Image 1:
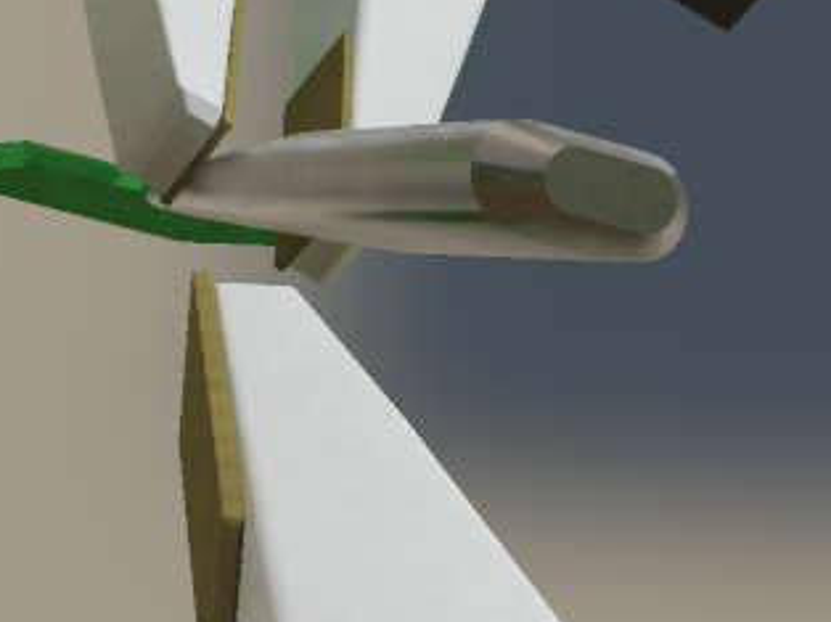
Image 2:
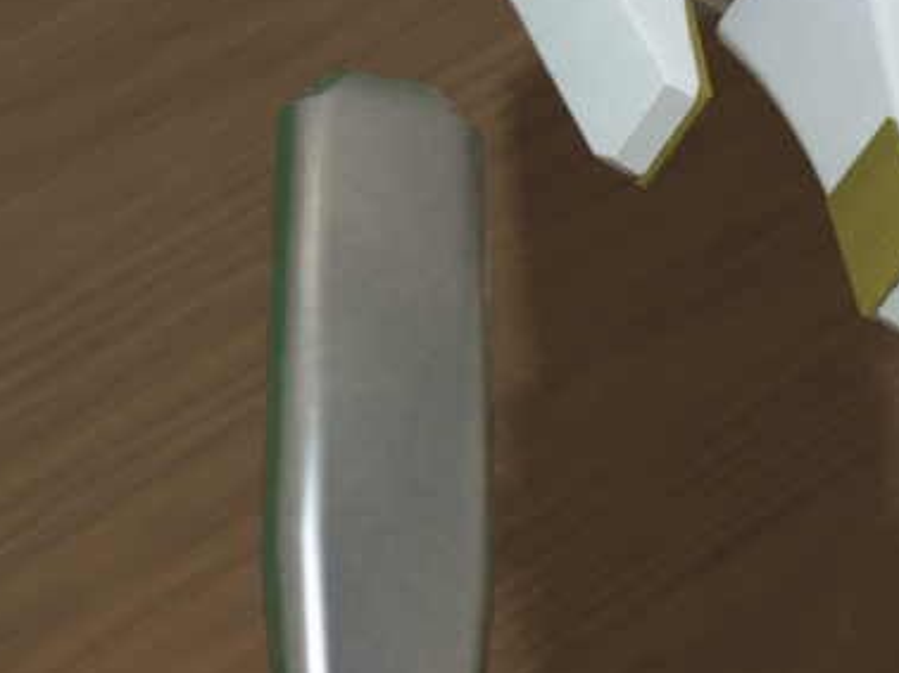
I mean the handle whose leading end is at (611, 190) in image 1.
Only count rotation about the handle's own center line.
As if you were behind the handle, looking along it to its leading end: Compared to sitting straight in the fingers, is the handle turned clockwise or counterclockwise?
clockwise
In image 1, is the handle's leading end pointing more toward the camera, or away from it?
toward
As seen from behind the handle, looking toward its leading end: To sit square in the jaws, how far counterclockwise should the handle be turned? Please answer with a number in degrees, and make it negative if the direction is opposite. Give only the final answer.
15
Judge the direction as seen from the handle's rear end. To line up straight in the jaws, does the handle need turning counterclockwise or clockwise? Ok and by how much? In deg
15° counterclockwise
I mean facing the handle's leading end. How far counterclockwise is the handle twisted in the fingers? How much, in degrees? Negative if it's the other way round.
15
